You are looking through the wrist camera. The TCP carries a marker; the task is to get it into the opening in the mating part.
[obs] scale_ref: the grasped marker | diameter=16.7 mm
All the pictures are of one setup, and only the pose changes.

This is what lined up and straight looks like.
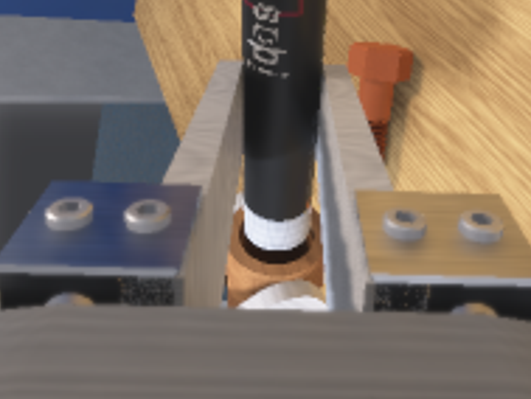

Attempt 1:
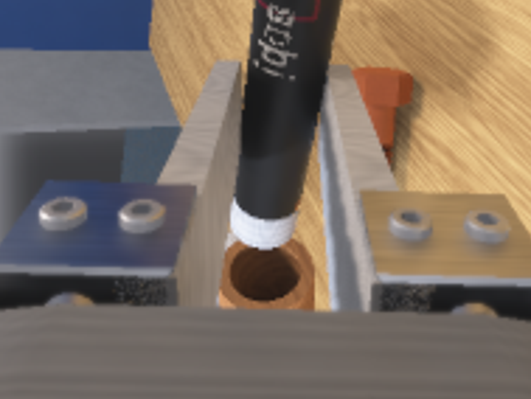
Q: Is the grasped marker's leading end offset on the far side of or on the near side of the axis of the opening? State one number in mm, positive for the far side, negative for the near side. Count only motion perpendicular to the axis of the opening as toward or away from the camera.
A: +1.7
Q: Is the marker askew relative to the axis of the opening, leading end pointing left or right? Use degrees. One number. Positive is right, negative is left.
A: -8
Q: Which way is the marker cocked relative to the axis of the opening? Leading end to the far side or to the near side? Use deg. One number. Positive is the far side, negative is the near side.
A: +3
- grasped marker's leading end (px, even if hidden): (262, 223)
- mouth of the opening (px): (265, 270)
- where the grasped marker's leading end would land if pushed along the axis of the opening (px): (265, 265)
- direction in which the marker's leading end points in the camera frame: [-0.14, 0.79, 0.60]

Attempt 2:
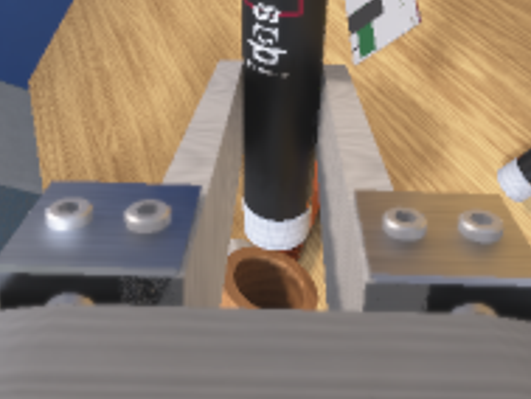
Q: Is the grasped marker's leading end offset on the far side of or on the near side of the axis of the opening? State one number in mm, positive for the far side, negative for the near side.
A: +5.7
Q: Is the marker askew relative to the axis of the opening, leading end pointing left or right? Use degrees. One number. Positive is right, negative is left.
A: +14
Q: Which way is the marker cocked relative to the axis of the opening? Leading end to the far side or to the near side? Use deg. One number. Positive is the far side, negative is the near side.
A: +17
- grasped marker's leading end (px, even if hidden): (277, 226)
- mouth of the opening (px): (270, 283)
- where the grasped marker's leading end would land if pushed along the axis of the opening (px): (260, 262)
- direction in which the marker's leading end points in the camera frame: [-0.05, 0.80, 0.59]

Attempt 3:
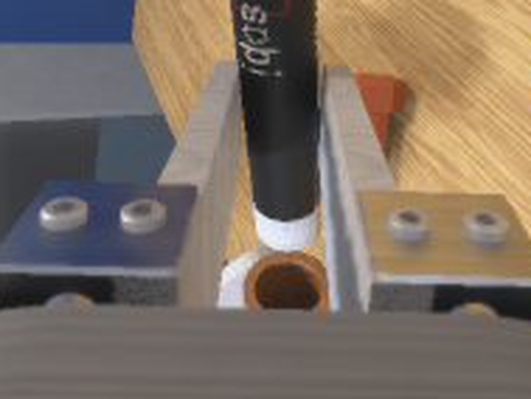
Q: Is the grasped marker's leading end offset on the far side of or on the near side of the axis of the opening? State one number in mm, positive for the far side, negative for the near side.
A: -3.3
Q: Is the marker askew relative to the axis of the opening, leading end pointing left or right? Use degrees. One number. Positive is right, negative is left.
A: +3
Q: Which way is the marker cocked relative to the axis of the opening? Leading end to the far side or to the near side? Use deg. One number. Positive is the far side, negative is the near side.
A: 0
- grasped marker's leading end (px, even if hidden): (289, 226)
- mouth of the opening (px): (288, 287)
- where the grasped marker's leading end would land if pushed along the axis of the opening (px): (289, 298)
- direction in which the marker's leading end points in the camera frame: [0.03, 0.81, 0.59]

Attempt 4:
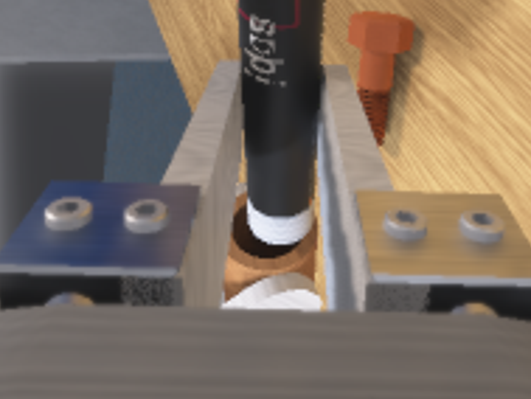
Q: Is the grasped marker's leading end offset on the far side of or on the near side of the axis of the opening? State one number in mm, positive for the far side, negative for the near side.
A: -0.2
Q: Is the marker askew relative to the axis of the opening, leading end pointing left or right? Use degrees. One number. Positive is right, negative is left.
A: 0
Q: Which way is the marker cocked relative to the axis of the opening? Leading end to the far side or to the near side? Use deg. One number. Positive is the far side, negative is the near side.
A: 0
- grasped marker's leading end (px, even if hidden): (280, 219)
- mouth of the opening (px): (268, 226)
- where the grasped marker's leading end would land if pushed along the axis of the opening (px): (280, 226)
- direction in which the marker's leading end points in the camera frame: [-0.02, 0.76, 0.65]

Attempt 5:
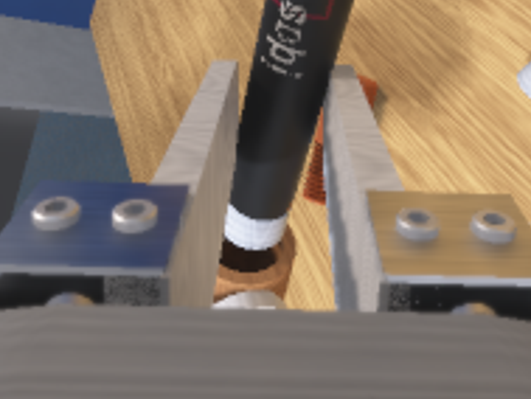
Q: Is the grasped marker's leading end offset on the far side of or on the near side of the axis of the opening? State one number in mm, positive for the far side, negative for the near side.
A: +2.8
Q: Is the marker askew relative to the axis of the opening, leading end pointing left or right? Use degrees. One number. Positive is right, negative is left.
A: -2
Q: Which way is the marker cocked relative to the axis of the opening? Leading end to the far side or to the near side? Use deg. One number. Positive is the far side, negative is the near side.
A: +2
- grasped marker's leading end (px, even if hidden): (252, 224)
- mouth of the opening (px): (245, 241)
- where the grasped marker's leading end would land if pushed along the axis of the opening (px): (250, 233)
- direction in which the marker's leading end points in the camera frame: [-0.21, 0.79, 0.57]
